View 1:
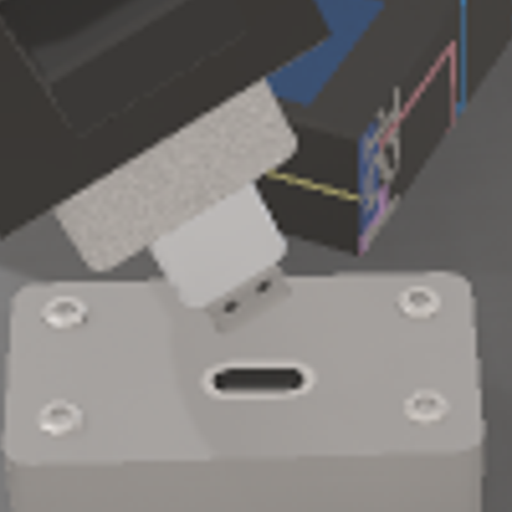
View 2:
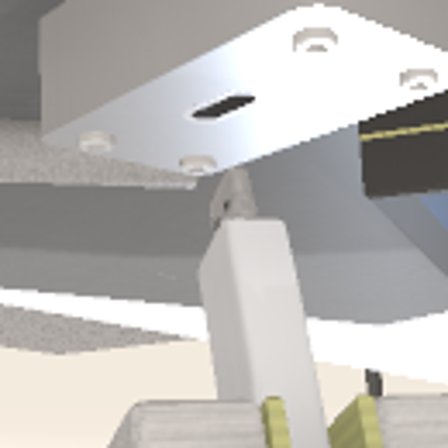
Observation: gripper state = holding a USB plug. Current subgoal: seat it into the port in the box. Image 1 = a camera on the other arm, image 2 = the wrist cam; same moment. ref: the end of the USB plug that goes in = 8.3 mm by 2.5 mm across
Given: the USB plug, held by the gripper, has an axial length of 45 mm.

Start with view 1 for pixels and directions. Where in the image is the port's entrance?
(258, 380)

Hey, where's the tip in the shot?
(254, 311)

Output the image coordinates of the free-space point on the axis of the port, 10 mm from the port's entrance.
(254, 304)

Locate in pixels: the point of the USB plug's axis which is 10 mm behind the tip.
(216, 244)

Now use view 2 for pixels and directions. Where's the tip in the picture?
(227, 188)

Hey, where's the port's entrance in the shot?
(223, 106)

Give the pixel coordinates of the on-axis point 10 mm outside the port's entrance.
(227, 196)

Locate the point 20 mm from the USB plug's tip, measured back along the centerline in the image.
(261, 360)

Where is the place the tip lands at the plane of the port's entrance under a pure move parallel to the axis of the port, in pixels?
(223, 106)

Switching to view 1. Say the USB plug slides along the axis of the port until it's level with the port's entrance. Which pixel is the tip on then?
(258, 380)

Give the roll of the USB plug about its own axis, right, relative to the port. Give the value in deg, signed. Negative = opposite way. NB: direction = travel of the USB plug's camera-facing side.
+23

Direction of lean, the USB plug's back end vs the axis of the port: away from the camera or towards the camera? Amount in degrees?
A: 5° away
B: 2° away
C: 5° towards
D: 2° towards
C

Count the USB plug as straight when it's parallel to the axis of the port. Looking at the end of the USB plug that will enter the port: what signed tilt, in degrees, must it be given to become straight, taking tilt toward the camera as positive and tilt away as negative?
5°

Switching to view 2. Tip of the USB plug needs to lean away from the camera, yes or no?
No

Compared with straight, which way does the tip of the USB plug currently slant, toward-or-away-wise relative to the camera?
Away from the camera
